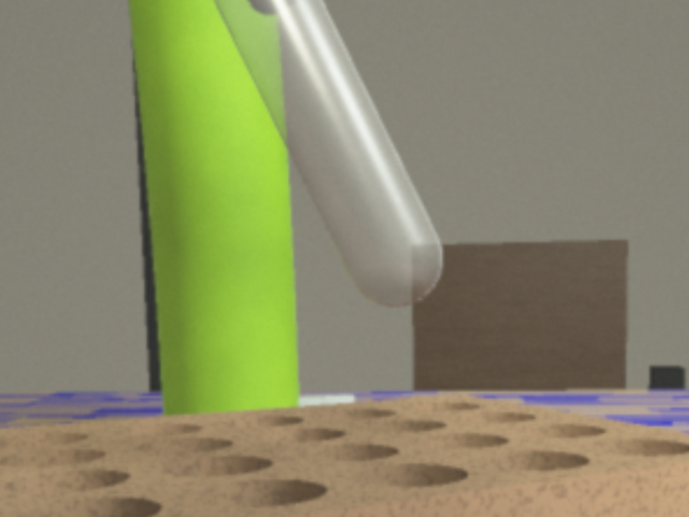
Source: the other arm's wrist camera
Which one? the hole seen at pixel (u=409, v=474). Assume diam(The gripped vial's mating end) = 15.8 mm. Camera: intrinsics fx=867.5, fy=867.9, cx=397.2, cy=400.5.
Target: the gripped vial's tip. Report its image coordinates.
[415, 301]
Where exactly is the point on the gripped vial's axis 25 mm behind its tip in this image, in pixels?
[348, 163]
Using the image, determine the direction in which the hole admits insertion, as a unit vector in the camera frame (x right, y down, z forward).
[0.02, 0.99, 0.12]
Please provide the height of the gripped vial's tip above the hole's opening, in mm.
27
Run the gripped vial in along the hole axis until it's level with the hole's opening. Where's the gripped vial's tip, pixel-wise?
[418, 462]
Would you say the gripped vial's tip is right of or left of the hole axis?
Right
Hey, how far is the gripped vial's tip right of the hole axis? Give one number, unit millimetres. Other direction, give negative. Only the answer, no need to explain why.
1
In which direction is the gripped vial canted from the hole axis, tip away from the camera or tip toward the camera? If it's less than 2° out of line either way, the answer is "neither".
Toward
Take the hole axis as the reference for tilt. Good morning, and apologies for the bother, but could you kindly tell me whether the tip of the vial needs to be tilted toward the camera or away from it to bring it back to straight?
Away
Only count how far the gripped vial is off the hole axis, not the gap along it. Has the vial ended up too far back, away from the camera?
Yes
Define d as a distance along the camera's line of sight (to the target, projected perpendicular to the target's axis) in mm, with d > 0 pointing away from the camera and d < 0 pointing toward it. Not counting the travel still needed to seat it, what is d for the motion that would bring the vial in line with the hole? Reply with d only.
-10
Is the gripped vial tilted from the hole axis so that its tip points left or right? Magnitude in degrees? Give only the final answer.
25° right
